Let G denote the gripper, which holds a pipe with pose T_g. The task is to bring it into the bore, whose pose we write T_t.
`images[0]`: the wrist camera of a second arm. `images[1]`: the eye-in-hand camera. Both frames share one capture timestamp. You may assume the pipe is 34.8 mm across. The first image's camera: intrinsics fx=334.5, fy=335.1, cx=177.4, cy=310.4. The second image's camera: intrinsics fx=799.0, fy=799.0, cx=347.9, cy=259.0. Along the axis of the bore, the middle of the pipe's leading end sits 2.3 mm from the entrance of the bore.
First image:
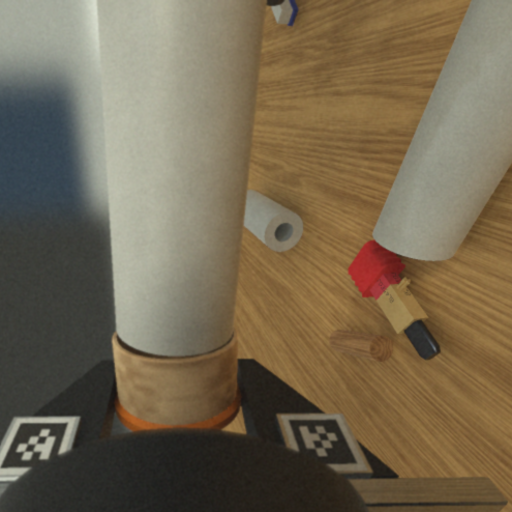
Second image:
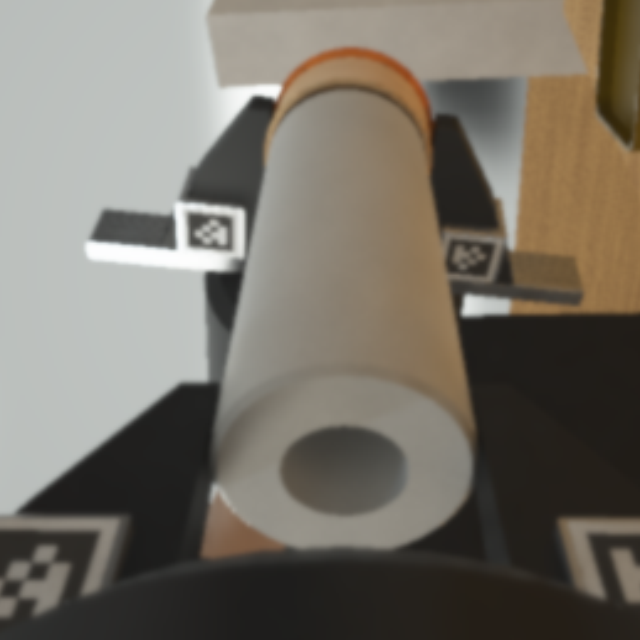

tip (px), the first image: (174, 325)
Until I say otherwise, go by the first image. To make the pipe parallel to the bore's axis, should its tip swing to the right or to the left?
right
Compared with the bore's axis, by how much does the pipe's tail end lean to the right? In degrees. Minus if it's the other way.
3
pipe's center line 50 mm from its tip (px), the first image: (178, 138)
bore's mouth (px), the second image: (347, 161)
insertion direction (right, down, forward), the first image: [0.03, 0.94, 0.33]
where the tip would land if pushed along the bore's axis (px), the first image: (175, 332)
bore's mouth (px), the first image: (175, 332)
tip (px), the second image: (346, 164)
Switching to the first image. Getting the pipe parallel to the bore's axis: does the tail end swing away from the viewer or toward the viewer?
away
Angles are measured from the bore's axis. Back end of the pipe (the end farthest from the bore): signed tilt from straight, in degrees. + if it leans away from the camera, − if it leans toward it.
-5°
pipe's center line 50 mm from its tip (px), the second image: (345, 293)
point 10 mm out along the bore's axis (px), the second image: (345, 177)
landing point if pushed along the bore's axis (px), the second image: (347, 160)
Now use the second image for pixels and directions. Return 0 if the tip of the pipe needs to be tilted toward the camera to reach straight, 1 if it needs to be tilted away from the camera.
1
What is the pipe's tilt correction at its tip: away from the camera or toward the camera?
The tip needs 5° away from the camera.
